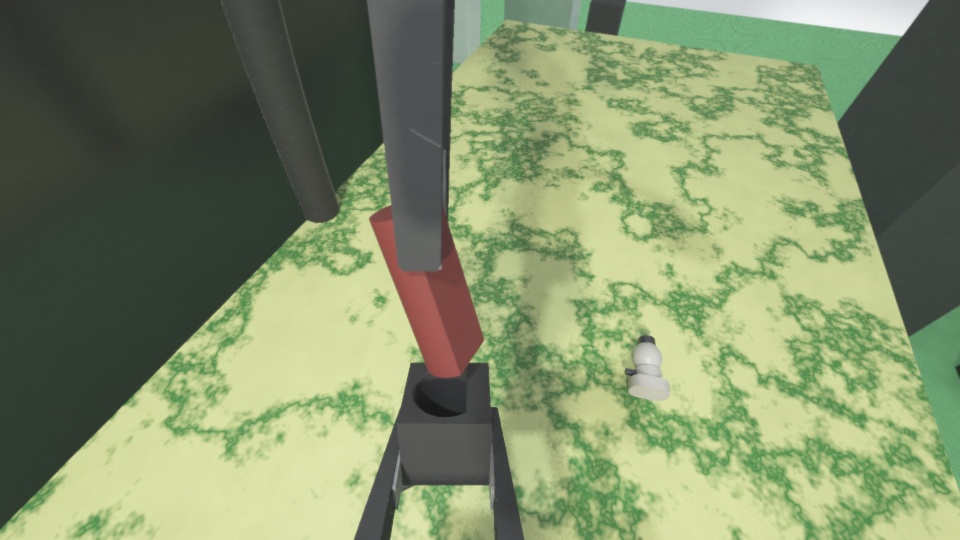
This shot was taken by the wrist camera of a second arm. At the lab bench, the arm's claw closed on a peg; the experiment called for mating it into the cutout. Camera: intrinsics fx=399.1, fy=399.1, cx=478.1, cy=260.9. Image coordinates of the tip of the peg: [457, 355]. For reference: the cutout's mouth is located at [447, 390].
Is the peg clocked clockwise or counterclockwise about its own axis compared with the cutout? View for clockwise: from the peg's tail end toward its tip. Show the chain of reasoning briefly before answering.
Across its tip, its midline runs from [436, 353] to [479, 357]
Matched to the cutout, that would run from [433, 360] to [482, 349]
So it's rolled about 27° clockwise
Answer: Clockwise
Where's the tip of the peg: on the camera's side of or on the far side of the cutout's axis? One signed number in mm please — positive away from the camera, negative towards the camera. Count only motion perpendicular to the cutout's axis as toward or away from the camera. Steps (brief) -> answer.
Tip at [457, 355], cutout at [447, 390]
Gap along the axis ≈ 8.3 mm
Pushed straight in, it lands at [457, 377]
Its miss has a component of 12.5 px away from the camera
Scale that way ≈ 2.3 px/mm
Offset = 12.5 / 2.3 = 5.4 mm
Answer: 5.4
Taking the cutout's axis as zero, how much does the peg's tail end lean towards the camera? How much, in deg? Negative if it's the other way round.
-3
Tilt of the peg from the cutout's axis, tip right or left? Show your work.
Tip at [457, 355]
20 mm back along its center line: [437, 298]
If it were straight, that would be at [457, 297]
The difference has a component of 19.5 px left
At about 3.58 px/mm, that's 19.5 / 3.58 = 5.4 mm
Its tail end leans asin(5.4 / 20) = 16° that way, so its tip points right
Answer: Right
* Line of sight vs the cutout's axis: 48°
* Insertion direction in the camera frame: [-0.02, 0.91, 0.42]
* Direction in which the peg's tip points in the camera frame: [0.26, 0.89, 0.38]
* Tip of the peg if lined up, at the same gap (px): [446, 367]
